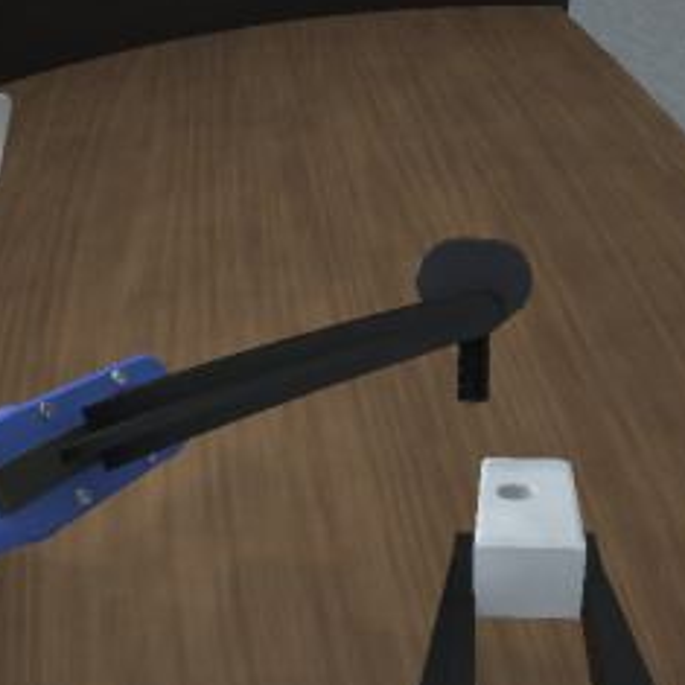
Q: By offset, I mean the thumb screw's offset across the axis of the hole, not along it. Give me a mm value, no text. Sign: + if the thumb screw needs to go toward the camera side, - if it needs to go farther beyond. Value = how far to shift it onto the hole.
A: 8

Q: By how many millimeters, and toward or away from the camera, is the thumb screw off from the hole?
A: 8 mm away from the camera.

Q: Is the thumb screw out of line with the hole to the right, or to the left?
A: left

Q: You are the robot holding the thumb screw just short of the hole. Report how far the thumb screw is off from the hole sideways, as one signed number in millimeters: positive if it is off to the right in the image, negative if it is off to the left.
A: -11 mm
